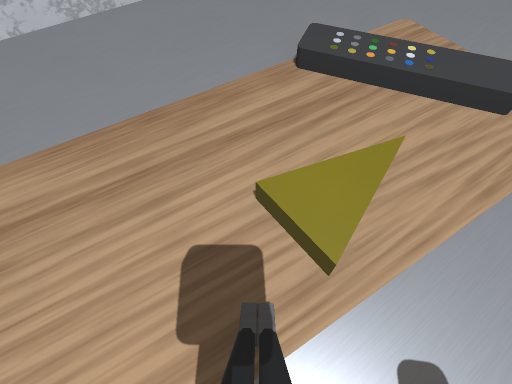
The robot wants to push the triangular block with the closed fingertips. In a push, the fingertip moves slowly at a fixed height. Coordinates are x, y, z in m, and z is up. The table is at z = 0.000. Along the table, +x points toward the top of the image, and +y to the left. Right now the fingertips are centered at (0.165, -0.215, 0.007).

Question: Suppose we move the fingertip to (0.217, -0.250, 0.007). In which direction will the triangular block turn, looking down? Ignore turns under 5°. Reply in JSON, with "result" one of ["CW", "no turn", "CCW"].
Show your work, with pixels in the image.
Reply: The push goes from (257, 309) to (315, 218).
In the image, it goes mostly up.
The center of mass is at (332, 196).
The push's line passes through the center of mass.
Pushing up, through the center of mass, slides it with almost no turn.
Answer: {"result": "no turn"}

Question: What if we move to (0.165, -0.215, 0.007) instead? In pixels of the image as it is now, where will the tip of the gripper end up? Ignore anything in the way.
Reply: (257, 309)
